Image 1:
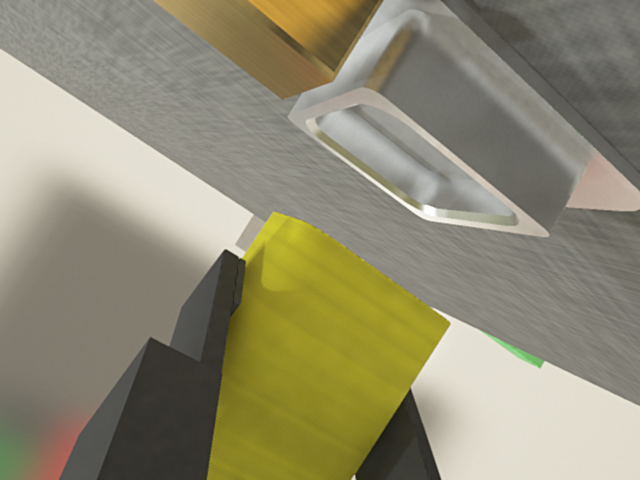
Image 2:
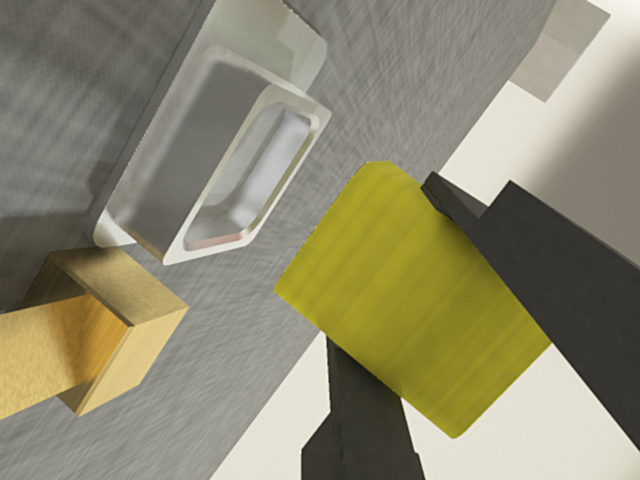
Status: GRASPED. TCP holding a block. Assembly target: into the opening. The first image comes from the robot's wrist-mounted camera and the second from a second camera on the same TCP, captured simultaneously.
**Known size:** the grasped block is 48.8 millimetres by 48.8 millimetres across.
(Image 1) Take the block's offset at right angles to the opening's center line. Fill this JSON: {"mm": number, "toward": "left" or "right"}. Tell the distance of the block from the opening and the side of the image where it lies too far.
{"mm": 1.7, "toward": "right"}
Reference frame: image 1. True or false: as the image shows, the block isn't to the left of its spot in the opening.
True
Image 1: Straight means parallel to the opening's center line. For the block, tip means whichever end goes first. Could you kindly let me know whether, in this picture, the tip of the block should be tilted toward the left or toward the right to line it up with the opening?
The tip should be tilted toward the left.
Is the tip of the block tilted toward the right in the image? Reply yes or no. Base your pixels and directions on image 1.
yes
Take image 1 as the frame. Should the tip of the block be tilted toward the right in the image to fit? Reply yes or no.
no
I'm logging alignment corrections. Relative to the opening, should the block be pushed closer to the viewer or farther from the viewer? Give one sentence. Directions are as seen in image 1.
It should be pushed closer to the viewer.
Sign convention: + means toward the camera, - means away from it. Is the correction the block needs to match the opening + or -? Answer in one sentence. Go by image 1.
The correction is +.
